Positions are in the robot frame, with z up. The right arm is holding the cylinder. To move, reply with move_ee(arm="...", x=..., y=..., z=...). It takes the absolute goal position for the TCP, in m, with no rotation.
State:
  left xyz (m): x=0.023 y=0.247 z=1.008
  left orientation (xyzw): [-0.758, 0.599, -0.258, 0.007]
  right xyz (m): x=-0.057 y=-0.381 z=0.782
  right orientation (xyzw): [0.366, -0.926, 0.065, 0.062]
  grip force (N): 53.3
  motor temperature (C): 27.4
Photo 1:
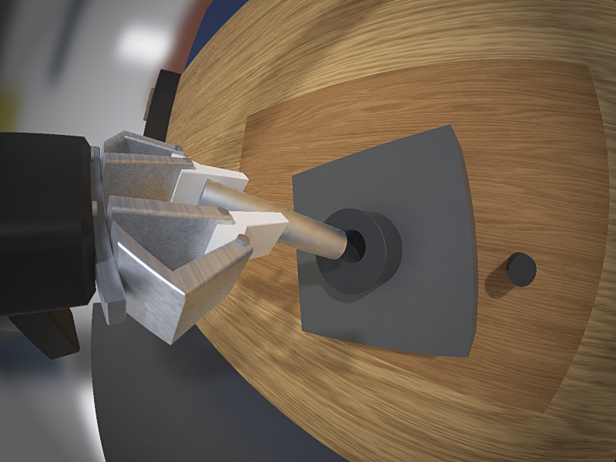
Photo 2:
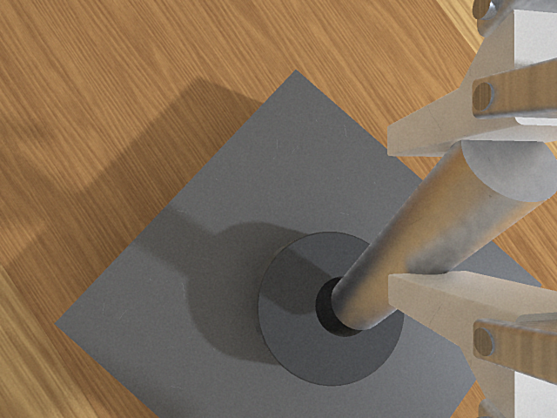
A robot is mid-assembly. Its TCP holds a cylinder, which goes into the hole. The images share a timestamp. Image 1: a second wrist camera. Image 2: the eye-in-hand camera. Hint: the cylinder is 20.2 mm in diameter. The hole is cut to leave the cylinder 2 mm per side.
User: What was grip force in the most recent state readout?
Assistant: 53.3 N
